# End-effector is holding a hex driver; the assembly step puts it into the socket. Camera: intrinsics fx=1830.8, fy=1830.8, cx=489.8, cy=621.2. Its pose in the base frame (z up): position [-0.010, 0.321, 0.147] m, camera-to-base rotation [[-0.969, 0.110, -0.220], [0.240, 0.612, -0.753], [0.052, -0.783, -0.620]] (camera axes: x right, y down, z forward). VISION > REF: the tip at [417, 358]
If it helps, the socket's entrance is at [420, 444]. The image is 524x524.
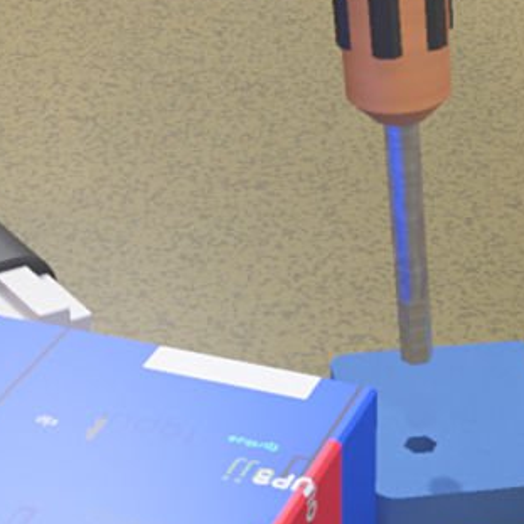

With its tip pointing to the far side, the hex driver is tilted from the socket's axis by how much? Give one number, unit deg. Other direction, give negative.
+1.1
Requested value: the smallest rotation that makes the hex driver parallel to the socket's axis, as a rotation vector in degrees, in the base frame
[0, -5, 0]
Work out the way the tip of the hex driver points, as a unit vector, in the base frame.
[-0.09, 0.00, -1.00]
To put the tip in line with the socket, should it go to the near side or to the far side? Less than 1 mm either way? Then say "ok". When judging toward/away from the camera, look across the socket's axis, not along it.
near side
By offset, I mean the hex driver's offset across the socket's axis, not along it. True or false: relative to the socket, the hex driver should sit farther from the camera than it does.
False
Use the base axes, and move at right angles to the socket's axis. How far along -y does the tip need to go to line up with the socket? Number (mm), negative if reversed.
-2.7
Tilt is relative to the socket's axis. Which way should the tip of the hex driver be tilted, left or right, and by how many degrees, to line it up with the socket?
Left, 4.9 degrees
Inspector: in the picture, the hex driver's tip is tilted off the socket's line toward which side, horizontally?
Right
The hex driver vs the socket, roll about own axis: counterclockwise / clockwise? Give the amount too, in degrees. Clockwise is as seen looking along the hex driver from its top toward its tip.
2.4° counterclockwise
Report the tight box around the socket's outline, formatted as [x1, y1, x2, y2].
[403, 435, 437, 453]
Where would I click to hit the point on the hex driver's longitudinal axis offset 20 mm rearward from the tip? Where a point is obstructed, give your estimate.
[408, 224]
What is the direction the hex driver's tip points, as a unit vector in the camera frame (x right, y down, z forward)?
[0.03, 0.77, 0.64]
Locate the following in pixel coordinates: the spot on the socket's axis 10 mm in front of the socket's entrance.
[422, 382]
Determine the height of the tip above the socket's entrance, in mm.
12.2
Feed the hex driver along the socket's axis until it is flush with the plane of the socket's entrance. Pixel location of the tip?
[414, 434]
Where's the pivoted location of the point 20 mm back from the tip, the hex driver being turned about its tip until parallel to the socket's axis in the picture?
[421, 223]
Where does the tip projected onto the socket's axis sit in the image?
[423, 368]
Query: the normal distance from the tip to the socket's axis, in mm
2.7
